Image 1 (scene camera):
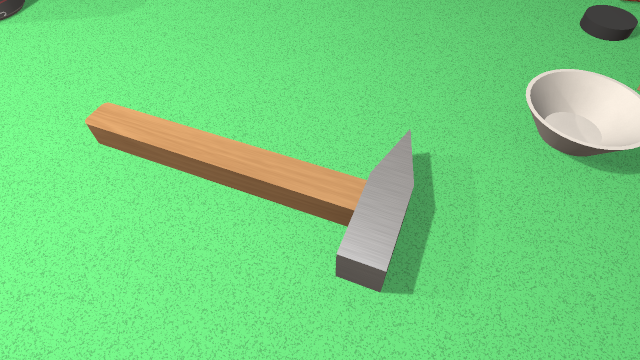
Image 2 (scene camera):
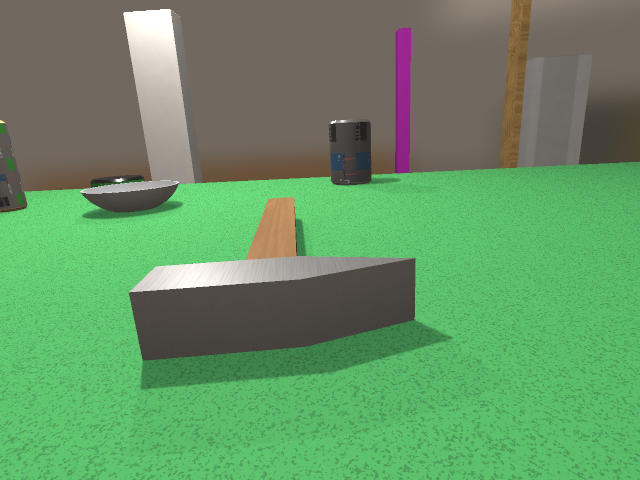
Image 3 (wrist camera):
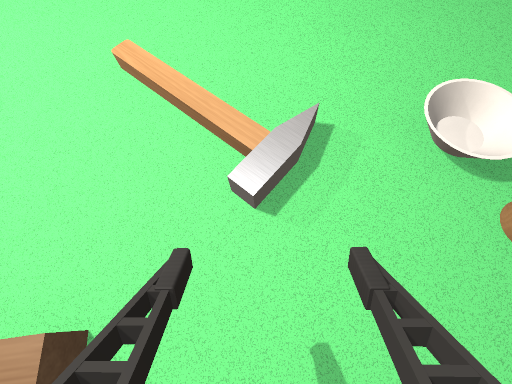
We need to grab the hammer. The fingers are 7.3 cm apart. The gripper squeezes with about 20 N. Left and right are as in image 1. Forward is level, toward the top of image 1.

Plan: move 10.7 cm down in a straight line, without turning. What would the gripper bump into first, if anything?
Nothing
